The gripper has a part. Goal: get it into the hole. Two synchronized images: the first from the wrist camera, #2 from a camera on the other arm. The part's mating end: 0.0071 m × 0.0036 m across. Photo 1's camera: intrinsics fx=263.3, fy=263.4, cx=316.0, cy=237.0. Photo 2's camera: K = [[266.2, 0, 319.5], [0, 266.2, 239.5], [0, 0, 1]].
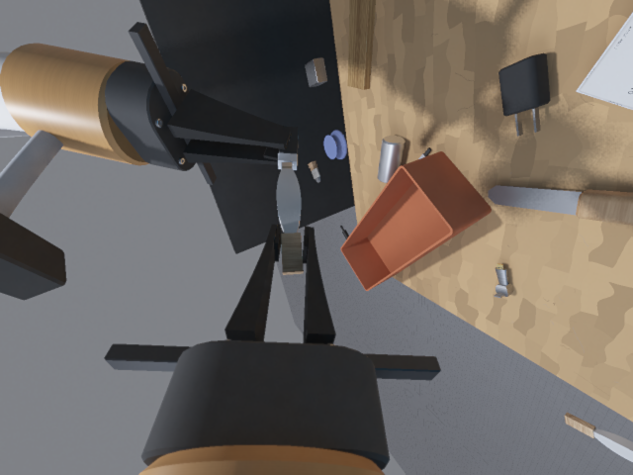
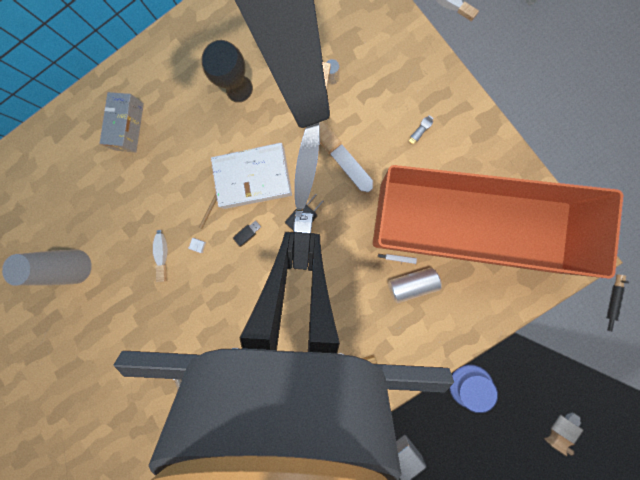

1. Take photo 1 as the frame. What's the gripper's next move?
Swing the part's rear end 6° to the left and 5° toward the viewer, pivoting on its tip. Shift the part 0.6 mm to the right and 2.9 mm away from the viewer. Then slide it straight in.
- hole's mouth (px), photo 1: (287, 165)
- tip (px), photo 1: (286, 163)
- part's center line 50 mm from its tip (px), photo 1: (290, 235)
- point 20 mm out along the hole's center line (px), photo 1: (285, 190)
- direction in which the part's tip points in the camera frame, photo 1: [-0.09, -0.94, 0.33]
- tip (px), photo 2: (298, 215)
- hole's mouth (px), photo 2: (303, 217)
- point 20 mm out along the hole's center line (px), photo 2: (306, 182)
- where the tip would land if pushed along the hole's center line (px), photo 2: (298, 217)
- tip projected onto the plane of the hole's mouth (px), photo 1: (286, 162)
